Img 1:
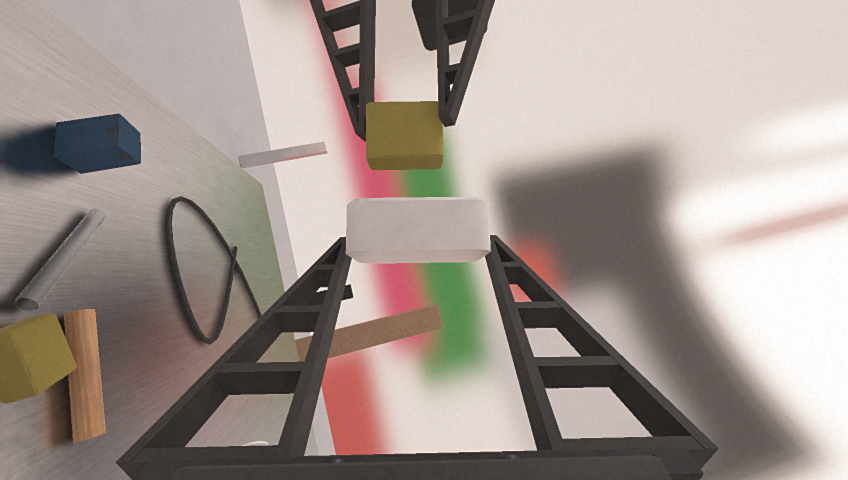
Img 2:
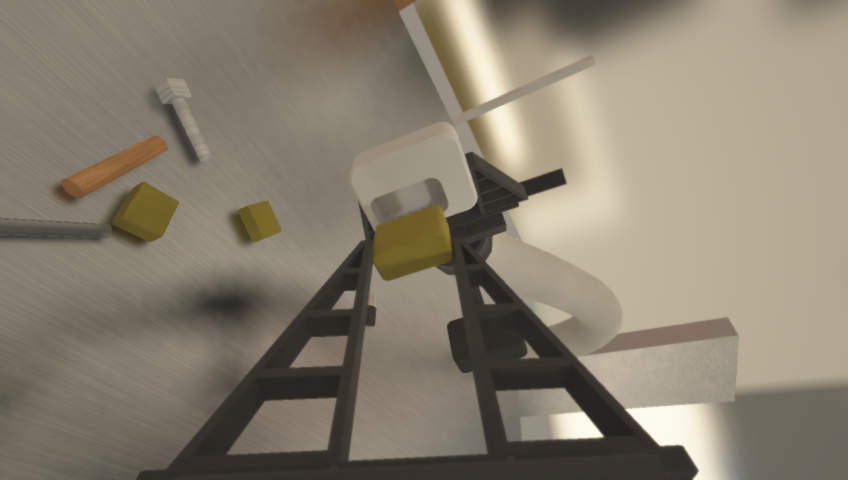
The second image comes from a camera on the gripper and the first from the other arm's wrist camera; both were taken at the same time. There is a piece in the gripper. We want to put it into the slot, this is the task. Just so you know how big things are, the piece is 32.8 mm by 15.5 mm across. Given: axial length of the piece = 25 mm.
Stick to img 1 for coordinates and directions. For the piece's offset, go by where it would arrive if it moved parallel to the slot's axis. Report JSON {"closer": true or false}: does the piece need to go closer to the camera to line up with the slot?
{"closer": false}
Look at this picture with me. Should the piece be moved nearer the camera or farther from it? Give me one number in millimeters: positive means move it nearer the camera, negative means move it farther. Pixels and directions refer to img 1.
-2.4 mm
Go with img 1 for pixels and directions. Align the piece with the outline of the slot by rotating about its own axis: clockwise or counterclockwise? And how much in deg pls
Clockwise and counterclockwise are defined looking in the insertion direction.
0.0 deg
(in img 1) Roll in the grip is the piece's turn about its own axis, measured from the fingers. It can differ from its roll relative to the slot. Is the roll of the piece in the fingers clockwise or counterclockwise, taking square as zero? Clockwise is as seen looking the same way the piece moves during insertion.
counterclockwise
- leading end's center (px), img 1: (405, 163)
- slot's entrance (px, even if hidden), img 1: (405, 206)
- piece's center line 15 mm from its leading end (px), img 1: (404, 131)
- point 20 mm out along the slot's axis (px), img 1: (405, 162)
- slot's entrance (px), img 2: (409, 205)
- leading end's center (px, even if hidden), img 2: (412, 227)
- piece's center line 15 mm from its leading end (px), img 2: (412, 245)
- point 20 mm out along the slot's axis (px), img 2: (410, 225)
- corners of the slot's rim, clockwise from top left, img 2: (367, 200), (438, 174), (451, 210), (384, 233)
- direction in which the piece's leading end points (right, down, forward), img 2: [-0.03, -0.55, 0.84]
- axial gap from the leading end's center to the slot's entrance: 18.3 mm
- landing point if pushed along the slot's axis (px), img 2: (411, 209)
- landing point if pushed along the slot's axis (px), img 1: (405, 204)
